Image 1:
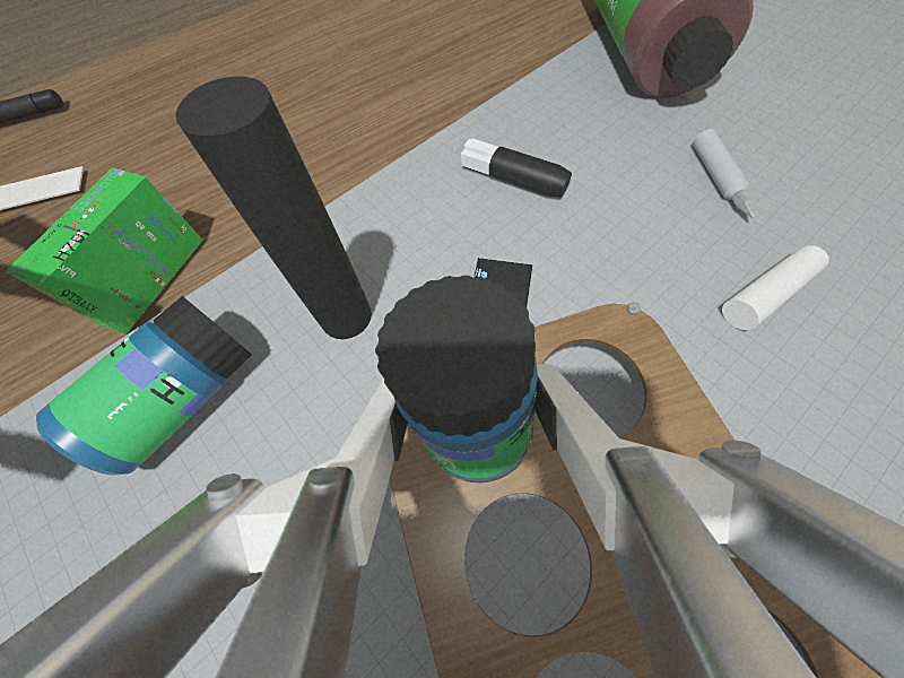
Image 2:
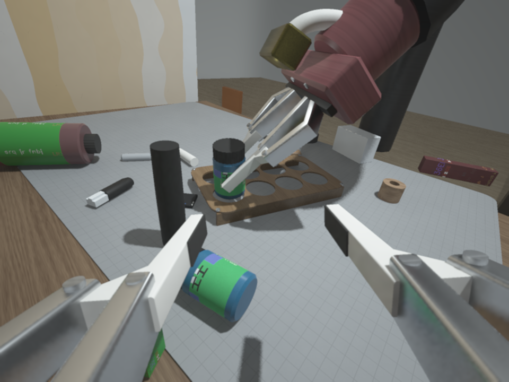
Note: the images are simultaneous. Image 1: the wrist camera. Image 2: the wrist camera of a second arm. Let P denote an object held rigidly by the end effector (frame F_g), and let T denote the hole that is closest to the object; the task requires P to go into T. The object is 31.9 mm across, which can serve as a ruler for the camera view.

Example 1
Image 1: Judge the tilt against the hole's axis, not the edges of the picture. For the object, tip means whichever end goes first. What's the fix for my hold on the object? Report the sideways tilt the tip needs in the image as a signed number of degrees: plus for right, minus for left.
-5°

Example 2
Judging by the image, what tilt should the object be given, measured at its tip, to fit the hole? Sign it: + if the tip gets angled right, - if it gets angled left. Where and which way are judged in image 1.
-5°

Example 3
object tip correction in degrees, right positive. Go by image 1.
-5

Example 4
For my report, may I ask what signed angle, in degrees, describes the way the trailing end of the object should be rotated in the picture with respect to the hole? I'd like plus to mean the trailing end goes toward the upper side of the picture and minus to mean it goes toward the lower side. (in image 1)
-3°

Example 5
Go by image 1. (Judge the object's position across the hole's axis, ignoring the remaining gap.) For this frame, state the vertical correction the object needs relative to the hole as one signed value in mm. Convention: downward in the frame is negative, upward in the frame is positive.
+1.2 mm

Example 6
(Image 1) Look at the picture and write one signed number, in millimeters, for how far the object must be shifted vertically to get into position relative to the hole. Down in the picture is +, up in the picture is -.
-1.2 mm
